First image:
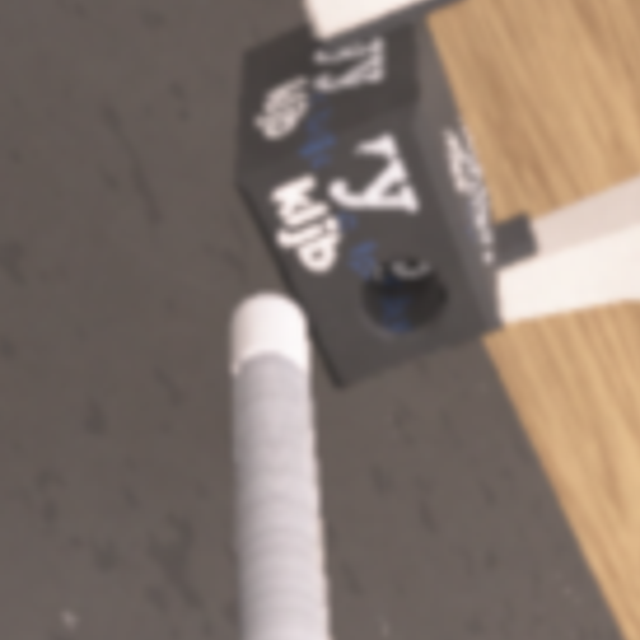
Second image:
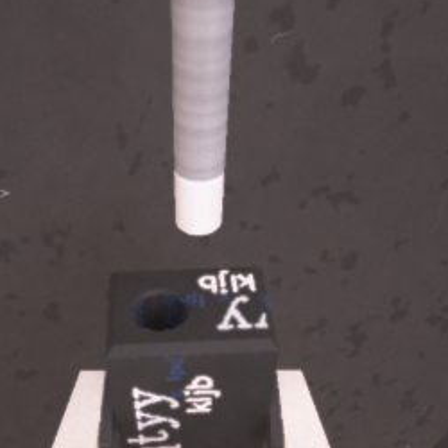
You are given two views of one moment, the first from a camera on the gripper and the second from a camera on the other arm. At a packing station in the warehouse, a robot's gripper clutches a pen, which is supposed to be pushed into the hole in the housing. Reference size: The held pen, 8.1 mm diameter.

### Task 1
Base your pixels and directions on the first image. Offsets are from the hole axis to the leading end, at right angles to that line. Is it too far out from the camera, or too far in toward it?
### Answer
Too far in toward the camera, 2 mm.
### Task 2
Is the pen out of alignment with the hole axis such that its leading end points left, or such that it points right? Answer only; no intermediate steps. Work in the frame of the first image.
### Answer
Left
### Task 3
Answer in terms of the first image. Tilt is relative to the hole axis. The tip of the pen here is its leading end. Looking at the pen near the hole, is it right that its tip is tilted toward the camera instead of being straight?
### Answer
No
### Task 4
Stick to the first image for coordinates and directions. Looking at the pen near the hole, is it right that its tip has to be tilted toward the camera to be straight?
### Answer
Yes
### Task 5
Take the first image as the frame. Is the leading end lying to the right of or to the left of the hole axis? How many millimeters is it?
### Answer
15 mm left
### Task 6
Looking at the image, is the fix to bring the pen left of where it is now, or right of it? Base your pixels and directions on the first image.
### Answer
The fix is to bring it right.
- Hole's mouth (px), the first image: (401, 299)
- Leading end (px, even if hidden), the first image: (267, 325)
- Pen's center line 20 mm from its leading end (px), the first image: (272, 432)
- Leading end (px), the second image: (198, 224)
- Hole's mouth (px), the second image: (160, 309)
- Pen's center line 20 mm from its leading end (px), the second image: (200, 116)
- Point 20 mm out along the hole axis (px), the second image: (153, 208)
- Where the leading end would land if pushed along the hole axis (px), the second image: (198, 259)
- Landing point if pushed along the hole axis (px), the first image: (269, 286)
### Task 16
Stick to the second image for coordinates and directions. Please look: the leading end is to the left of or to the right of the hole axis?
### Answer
Right
